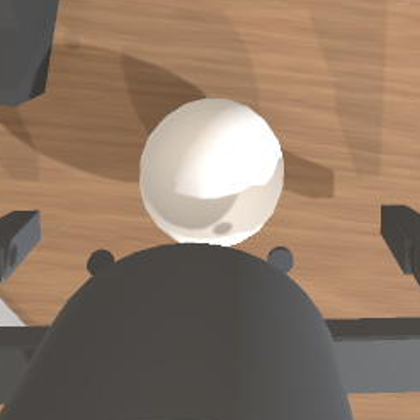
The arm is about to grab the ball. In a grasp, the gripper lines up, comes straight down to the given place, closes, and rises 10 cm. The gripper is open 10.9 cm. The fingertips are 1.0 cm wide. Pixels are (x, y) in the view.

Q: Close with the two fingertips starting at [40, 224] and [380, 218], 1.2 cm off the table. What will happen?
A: A finger catches its edge, and pushes it aside.
